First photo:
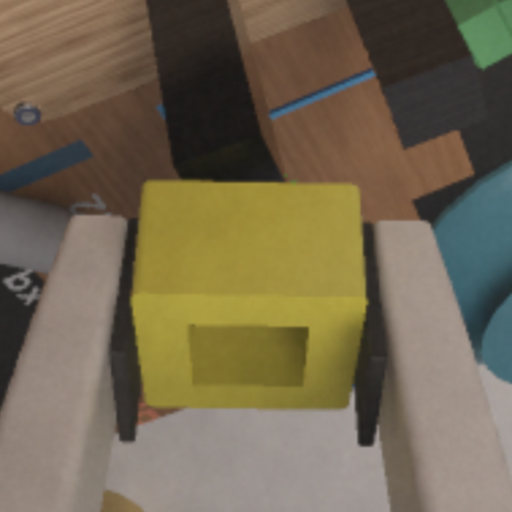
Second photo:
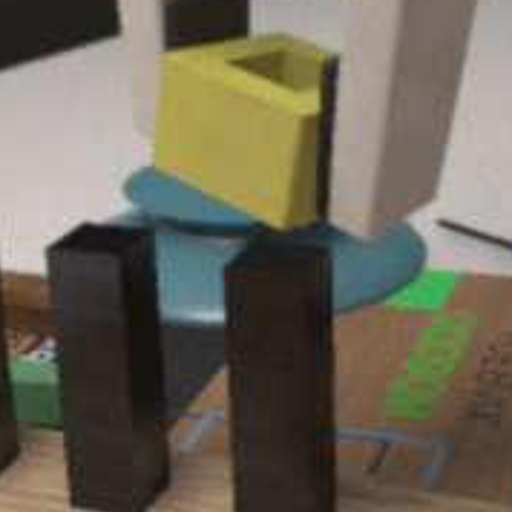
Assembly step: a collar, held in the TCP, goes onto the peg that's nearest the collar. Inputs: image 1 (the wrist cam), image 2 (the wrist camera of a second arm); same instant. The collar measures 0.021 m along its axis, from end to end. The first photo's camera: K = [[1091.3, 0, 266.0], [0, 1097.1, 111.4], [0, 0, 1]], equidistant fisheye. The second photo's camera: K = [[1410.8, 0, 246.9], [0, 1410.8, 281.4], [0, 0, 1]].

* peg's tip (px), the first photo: (233, 180)
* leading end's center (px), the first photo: (249, 247)
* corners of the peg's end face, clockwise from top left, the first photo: (173, 167), (261, 133), (290, 192), (206, 222)
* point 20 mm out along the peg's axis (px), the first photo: (252, 268)
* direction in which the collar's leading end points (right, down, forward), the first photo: [0.00, -0.72, 0.69]
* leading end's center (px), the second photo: (274, 178)
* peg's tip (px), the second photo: (278, 257)
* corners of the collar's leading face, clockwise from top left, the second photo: (146, 165), (266, 133), (400, 192), (284, 232)
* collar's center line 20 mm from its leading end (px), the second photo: (290, 75)
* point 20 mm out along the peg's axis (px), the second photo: (274, 155)
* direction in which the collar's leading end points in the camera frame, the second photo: [-0.14, 0.89, 0.44]
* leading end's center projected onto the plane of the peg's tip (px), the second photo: (277, 257)
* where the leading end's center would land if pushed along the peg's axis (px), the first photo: (234, 180)
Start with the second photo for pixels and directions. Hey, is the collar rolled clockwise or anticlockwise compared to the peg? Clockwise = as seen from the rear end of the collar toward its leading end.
clockwise
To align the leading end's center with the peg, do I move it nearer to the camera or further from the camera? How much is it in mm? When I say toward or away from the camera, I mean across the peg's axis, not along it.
0 mm
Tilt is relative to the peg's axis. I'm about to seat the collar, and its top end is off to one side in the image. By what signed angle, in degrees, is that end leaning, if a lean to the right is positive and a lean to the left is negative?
10.1°
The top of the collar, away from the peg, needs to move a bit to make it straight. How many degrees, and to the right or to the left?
10.1° to the left
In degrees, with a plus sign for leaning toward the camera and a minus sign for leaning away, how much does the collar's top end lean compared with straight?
+4.4°
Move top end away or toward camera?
away
